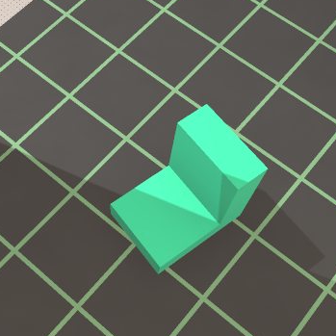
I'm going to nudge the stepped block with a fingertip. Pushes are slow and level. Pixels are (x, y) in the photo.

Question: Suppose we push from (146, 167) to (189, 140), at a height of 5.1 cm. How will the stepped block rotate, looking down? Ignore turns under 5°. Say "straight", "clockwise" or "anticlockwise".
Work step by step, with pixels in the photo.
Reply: In the photo, it goes mostly right.
The center of mass is at (194, 188). Projected to the push's height, it's at (200, 171).
The push's line passes above the center of mass.
Pushing right, above the center of mass, turns it clockwise.
Answer: clockwise
